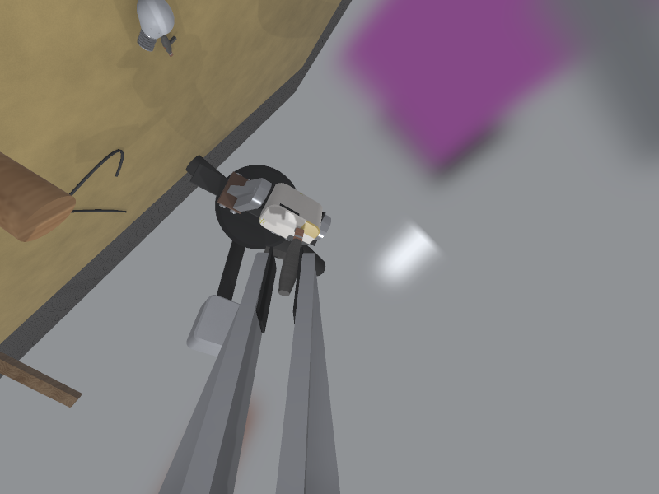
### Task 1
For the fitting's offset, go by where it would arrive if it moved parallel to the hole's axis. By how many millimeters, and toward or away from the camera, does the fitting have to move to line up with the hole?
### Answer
1.3 mm away from the camera.
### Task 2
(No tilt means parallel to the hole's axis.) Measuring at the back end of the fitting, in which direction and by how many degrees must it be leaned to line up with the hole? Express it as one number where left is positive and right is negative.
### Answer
-2°
